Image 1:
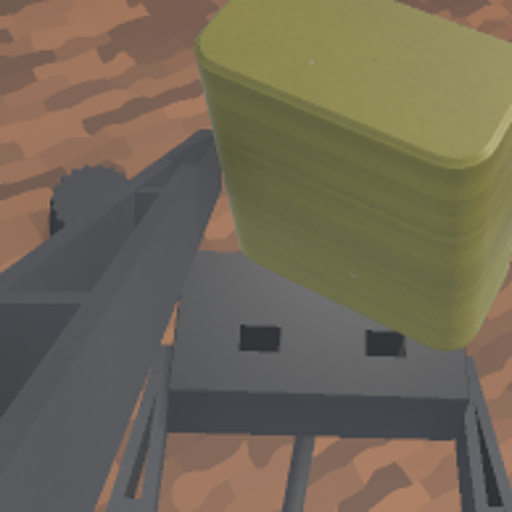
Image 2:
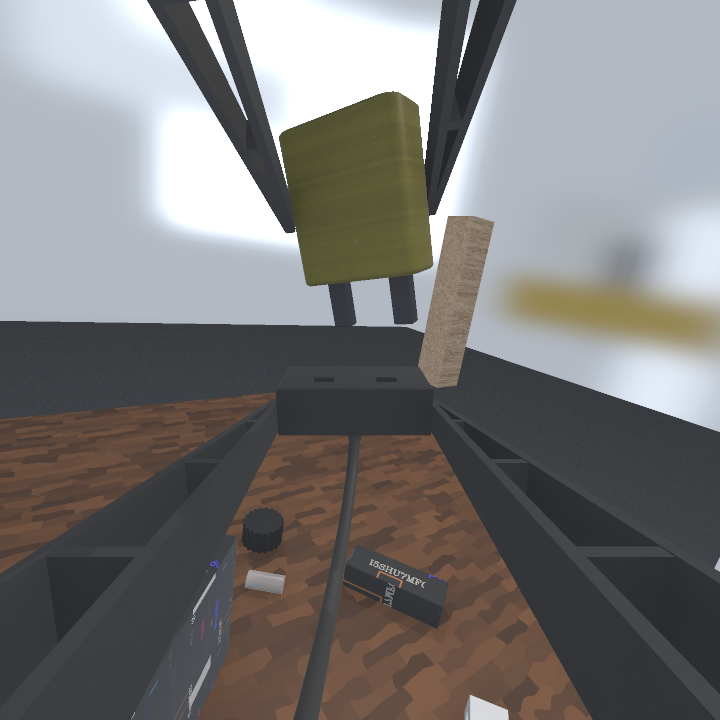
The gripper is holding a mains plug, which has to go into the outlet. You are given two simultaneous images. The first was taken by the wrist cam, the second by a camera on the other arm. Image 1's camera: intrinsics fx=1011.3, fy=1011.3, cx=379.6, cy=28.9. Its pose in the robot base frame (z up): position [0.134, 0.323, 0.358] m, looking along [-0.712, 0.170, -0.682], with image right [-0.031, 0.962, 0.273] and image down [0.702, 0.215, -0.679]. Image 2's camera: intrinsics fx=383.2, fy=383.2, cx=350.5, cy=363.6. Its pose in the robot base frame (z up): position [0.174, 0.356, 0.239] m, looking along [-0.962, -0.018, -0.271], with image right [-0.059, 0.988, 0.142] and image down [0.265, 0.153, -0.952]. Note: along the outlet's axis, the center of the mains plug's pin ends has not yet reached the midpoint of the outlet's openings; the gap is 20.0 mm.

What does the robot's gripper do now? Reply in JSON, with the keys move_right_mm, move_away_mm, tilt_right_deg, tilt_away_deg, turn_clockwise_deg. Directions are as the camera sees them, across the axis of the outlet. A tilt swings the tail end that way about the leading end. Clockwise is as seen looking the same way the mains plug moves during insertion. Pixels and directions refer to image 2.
{"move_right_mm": -6.5, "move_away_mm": 3.3, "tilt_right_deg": 9, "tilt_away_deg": 2, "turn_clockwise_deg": -30}
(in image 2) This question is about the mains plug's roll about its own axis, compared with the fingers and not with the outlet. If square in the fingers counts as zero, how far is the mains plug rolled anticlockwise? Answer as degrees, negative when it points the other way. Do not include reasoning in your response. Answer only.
-29
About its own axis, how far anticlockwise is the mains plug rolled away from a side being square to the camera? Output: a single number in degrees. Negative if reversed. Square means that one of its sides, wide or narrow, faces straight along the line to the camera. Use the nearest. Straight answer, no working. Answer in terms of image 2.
-28
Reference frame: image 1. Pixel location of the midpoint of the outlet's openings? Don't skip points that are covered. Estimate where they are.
[323, 341]
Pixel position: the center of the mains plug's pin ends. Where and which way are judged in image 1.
[374, 302]
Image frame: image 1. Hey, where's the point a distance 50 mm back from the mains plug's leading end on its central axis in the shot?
[364, 102]
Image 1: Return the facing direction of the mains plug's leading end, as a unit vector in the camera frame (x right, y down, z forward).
[0.02, 0.69, 0.72]
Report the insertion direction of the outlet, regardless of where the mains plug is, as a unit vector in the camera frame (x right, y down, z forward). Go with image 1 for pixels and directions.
[-0.13, 0.70, 0.70]
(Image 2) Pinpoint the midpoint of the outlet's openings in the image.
[355, 379]
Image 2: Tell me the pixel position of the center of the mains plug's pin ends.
[374, 324]
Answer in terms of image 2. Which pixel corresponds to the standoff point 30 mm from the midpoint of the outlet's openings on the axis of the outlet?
[355, 292]
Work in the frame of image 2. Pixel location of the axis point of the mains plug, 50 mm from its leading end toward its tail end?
[351, 156]
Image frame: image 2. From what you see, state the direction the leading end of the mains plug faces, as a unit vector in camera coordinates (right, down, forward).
[0.16, 0.95, 0.28]
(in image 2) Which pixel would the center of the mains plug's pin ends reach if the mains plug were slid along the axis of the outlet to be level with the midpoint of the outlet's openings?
[373, 382]
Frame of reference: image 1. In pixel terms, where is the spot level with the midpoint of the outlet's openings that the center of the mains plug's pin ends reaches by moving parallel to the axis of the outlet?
[359, 361]
